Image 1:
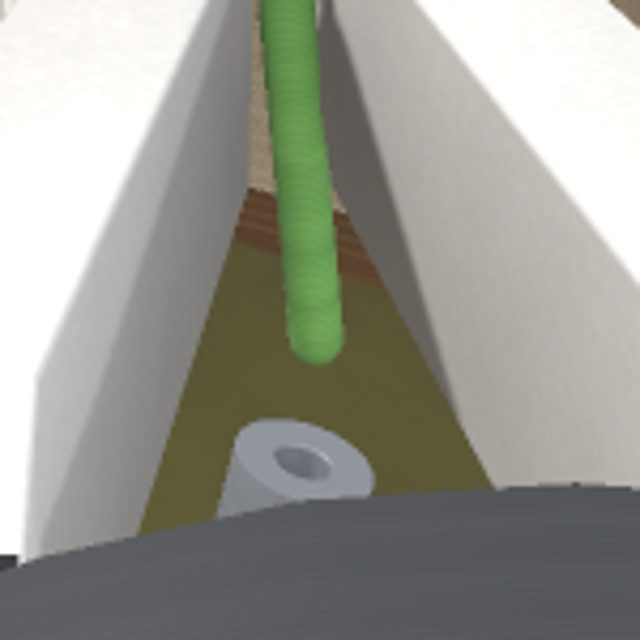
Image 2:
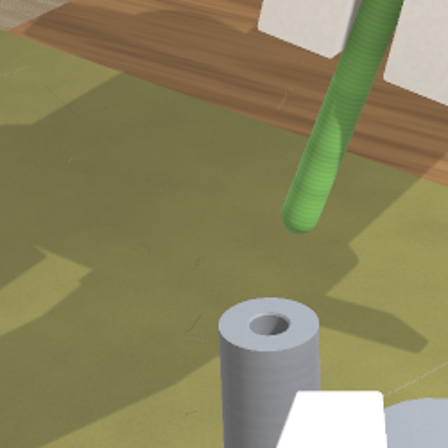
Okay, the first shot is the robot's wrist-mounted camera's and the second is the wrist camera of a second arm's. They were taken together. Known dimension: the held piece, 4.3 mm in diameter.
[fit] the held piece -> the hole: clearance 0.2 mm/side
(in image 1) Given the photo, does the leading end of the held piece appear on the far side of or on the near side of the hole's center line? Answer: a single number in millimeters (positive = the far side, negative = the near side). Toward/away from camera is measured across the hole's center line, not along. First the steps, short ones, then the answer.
Image 1: tip at (318, 359), hole at (304, 461)
Image 2: tip at (294, 230), hole at (268, 323)
Let g be the gap along the axis, d the offset away from image 1's camera, and s the offset to the right in image 1
s ≈ -1.0 mm
In image 1 it looks 7.7 mm out along the axis: 0.86 g + 0.51 d = 7.7
In image 2 it looks 10.6 mm out along the axis: 0.85 g - 0.41 d + 0.34 s = 10.6
Solving: g = 11.1 mm, d = -3.6 mm
=> -3.6
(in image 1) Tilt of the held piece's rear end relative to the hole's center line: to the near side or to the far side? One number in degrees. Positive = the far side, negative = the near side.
-11
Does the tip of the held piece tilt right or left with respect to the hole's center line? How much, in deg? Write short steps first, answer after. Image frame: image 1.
Tip at (318, 359)
30 mm back along its center line: (288, 26)
If it were straight, that would be at (408, 14)
The difference has a component of 111.4 px left
At about 13.18 px/mm, that's 111.4 / 13.18 = 8.5 mm
Its rear end leans asin(8.5 / 30) = 16° that way, so its tip points right
=> Right, 16°
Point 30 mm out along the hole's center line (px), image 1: (390, 130)
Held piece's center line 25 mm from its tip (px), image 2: (368, 40)
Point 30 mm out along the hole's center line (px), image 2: (262, 87)
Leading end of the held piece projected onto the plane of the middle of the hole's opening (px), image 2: (295, 312)
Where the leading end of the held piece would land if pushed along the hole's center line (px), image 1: (286, 481)
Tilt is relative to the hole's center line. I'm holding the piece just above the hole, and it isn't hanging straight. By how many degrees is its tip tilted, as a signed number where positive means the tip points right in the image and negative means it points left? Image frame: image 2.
-19°
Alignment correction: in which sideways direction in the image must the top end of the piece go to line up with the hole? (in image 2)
Left
